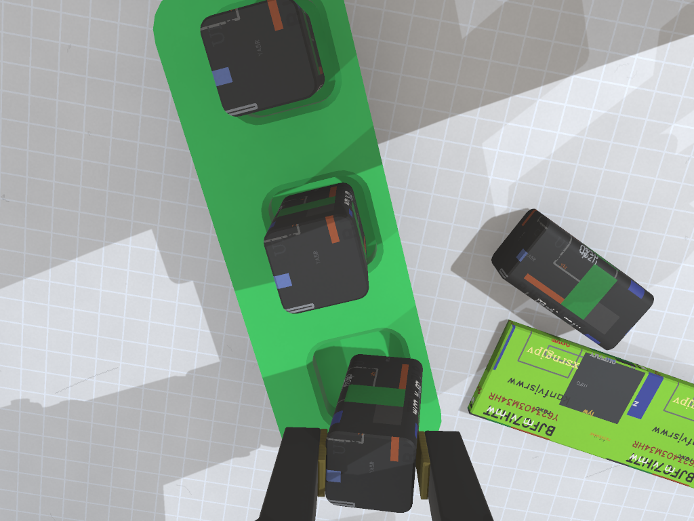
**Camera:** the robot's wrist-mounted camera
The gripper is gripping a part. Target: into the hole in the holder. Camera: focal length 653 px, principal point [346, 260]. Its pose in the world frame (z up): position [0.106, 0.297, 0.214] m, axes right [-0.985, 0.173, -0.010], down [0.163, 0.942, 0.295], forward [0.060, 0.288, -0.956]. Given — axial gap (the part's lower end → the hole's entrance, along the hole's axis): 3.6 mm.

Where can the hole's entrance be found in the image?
[363, 380]

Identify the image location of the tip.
[385, 387]

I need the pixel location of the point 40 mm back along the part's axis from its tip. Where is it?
[370, 466]

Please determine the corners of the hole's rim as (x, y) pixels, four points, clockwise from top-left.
[307, 349], [397, 329], [417, 409], [330, 428]

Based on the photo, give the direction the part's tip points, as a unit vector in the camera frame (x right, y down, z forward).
[0.15, -0.32, 0.93]

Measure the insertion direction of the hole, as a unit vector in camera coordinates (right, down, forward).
[0.01, -0.29, 0.96]

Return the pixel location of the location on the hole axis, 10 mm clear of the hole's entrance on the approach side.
[363, 395]

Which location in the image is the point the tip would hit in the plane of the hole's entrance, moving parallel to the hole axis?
[384, 382]

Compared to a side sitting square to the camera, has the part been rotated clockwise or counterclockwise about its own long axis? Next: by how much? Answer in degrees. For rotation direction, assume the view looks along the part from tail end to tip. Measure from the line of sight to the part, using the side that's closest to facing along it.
Counterclockwise, 7°

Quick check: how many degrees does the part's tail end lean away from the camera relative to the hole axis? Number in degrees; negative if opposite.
1

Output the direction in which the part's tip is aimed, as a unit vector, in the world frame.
[-0.14, -0.01, -0.99]

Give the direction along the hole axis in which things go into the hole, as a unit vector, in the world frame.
[0.00, 0.00, -1.00]

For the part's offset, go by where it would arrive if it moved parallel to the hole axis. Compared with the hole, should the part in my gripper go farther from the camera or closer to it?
It should go closer to the camera.

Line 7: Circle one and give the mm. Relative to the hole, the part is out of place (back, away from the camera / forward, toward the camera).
Back, away from the camera, 1 mm

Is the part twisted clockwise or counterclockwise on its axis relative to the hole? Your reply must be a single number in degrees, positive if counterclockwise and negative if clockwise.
-15

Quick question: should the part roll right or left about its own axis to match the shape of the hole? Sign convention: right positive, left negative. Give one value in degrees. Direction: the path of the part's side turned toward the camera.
-15

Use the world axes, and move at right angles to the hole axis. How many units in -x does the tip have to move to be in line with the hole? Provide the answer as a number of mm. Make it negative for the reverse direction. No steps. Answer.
-7

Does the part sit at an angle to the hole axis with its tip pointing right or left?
Right

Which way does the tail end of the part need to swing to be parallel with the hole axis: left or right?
Right

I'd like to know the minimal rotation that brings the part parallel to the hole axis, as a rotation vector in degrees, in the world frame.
[0, -8, 0]
